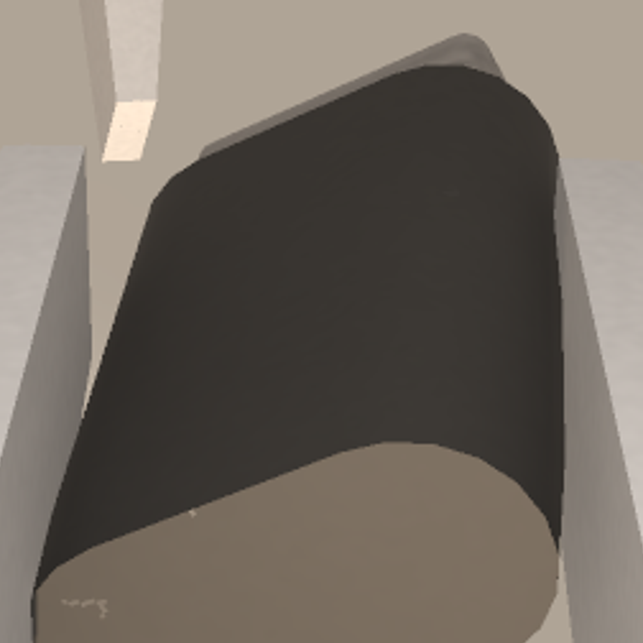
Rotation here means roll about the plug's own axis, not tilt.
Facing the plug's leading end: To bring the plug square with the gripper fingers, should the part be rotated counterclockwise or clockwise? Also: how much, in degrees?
29 deg counterclockwise

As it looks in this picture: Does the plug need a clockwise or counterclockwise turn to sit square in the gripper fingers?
clockwise
